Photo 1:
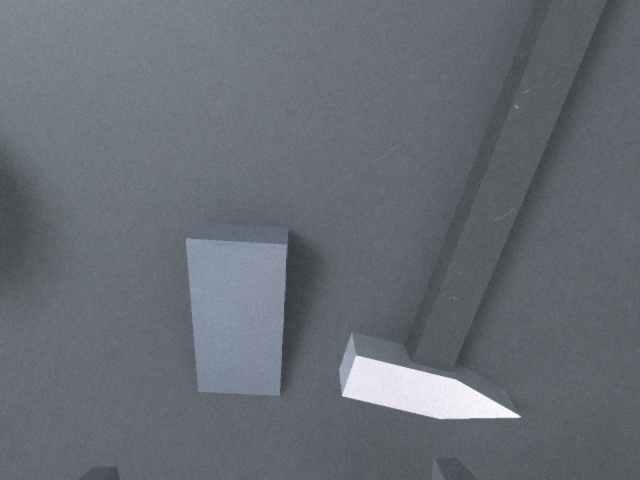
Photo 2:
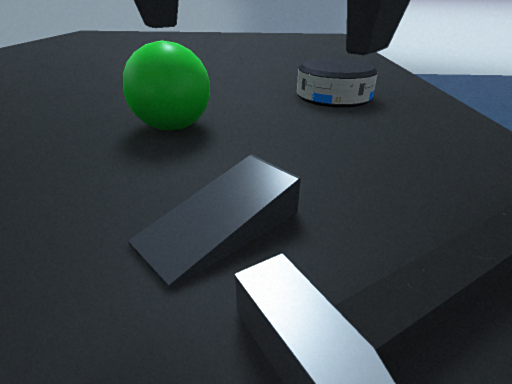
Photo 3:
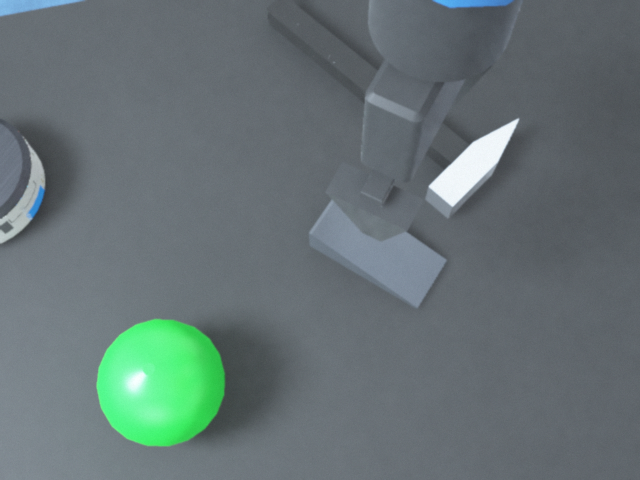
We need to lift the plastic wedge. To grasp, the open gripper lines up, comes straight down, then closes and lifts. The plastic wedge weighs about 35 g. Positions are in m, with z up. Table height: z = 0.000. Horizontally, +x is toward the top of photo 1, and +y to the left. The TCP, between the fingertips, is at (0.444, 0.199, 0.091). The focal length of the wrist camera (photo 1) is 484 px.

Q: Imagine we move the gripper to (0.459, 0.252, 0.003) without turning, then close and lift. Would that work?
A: No.

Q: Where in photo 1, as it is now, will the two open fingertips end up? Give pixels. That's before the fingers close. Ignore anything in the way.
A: (66, 291) and (260, 288)

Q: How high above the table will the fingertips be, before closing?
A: 0.003 m
